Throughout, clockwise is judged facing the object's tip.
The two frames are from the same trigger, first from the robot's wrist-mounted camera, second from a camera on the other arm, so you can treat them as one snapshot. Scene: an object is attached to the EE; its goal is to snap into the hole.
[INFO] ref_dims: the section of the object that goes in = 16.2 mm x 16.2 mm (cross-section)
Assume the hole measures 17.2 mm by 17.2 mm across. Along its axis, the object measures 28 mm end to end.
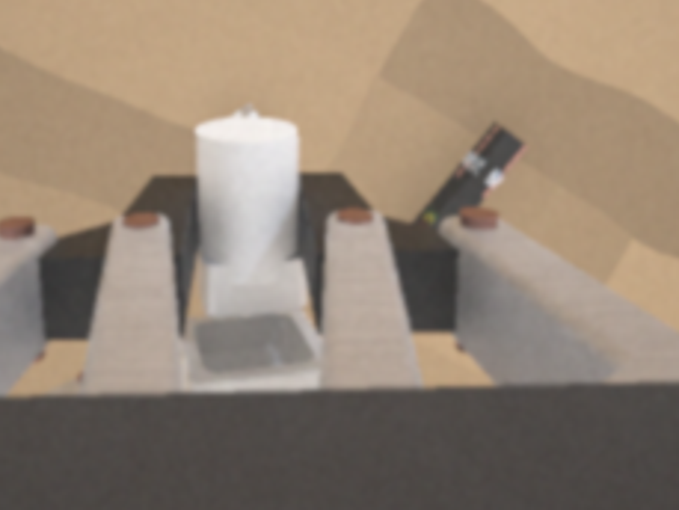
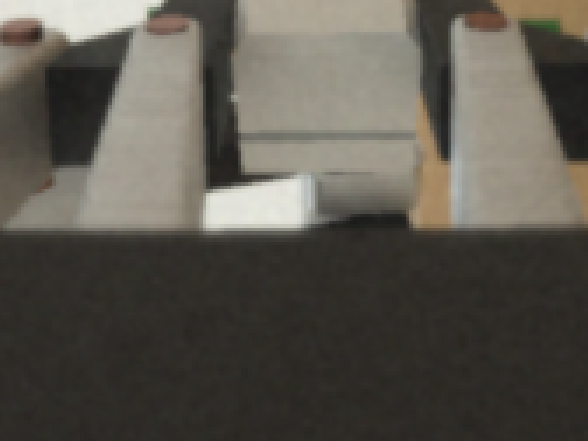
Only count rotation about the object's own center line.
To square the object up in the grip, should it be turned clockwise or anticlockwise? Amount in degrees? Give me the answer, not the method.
Anticlockwise, 8°
